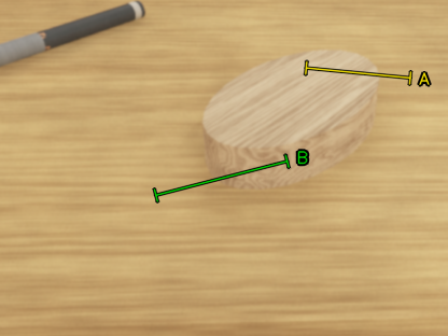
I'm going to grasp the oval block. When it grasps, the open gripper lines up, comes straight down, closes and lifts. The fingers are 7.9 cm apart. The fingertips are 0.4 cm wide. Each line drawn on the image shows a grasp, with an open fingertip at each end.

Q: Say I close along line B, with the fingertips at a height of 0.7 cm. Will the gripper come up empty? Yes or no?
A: Yes
